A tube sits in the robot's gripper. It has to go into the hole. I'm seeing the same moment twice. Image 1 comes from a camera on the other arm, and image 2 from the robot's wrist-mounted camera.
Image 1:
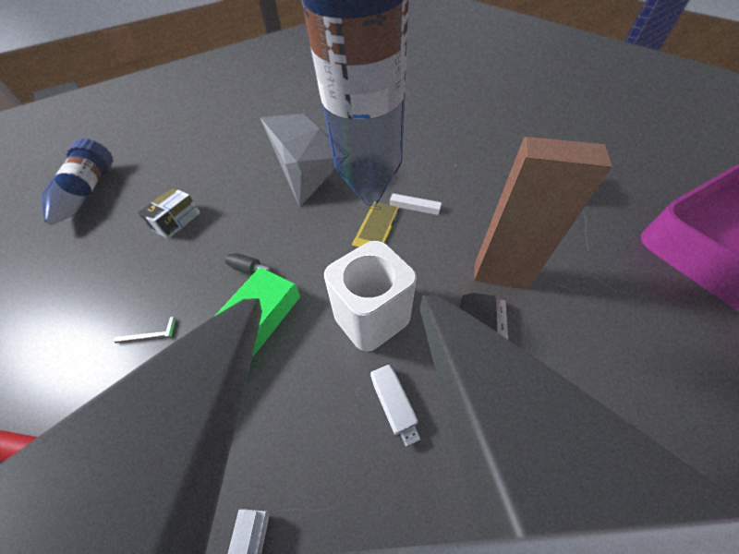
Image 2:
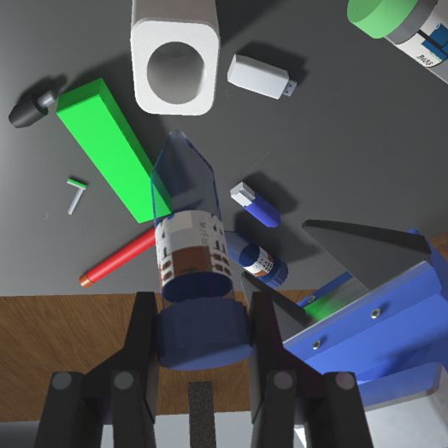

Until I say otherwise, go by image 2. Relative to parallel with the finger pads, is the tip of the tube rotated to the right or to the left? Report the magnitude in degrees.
Left, 7°
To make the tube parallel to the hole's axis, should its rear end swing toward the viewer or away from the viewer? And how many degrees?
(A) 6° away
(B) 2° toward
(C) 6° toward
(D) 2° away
C
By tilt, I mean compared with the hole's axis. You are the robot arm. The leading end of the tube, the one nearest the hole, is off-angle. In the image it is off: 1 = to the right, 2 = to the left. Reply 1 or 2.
2
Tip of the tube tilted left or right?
Left
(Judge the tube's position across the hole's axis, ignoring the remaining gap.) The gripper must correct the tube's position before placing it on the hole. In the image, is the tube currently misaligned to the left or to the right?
To the left
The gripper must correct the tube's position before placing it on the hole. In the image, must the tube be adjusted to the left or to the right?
To the right
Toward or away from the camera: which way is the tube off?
Toward the camera
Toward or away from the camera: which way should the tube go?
Away from the camera
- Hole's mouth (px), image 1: (368, 275)
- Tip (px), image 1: (371, 200)
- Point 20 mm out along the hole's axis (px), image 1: (367, 250)
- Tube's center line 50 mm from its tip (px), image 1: (360, 67)
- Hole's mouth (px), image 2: (176, 75)
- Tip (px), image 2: (176, 136)
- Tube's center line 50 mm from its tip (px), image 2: (191, 248)
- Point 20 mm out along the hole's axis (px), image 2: (177, 103)
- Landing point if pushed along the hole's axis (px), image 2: (173, 65)
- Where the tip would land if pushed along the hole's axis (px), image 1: (373, 270)
